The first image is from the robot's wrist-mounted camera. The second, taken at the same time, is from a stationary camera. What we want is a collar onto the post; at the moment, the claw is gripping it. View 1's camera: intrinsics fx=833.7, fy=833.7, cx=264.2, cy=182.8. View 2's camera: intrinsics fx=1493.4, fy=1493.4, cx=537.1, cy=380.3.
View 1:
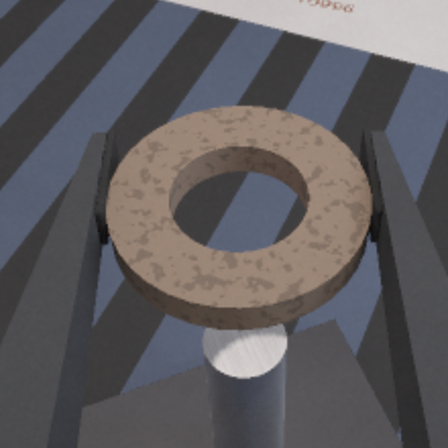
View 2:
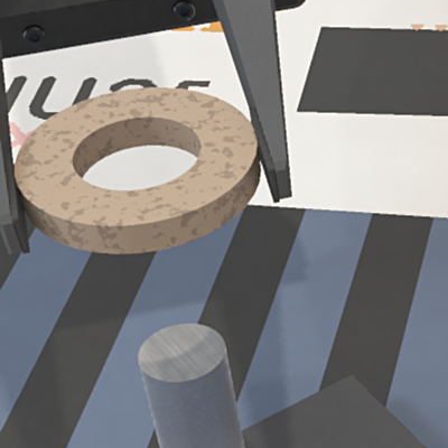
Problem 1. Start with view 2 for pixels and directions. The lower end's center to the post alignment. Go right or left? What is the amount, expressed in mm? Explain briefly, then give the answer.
Lower end at x=143, y=181, post at x=181, y=352
Gap along the axis ≈ 41.4 mm
Pushed straight on, it lands at x=179, y=346
Its miss has a component of 0.6 px left
Scale that way ≈ 5.02 px/mm
Offset = 0.6 / 5.02 = 0.1 mm
Answer: 0.1 mm right

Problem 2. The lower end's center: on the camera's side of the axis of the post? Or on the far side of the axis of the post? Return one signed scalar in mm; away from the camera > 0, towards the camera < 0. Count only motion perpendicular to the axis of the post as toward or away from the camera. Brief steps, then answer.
View 2: lower end at x=143, y=181, post at x=181, y=352
View 1: lower end at x=240, y=221, post at x=244, y=339
Let g be the gap along the axis, d the offset away from view 2's camera, and s the offset to the right in view 2
s ≈ -0.1 mm
In view 2 it looks 32.4 mm out along the axis: 0.75 g + 0.66 d = 32.4
In view 1 it looks 19.9 mm out along the axis: 0.52 g - 0.85 d + 0.03 s = 19.9
Solving: g = 41.5 mm, d = 2.0 mm
Answer: 2.0
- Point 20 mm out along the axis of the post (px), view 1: x=242, y=284
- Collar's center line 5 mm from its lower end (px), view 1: x=239, y=202
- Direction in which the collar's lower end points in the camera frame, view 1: [0.00, 0.67, 0.74]
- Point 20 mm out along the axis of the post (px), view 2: x=165, y=276
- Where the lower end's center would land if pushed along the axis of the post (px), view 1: x=245, y=348

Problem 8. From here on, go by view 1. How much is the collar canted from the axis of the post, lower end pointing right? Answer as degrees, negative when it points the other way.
0
